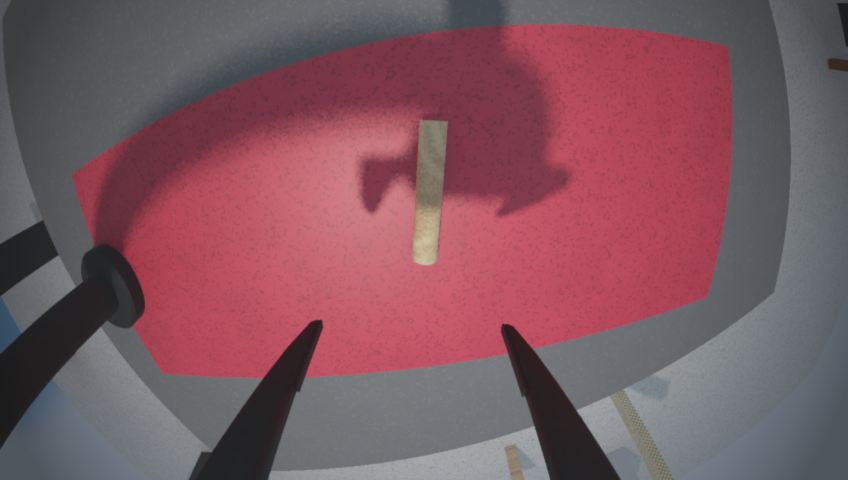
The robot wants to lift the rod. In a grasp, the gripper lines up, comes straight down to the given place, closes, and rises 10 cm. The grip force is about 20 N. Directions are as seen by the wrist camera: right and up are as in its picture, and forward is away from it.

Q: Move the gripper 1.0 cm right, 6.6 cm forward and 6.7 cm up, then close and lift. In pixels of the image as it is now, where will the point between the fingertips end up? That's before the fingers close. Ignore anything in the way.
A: [432, 189]

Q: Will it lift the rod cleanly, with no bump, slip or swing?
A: Yes.
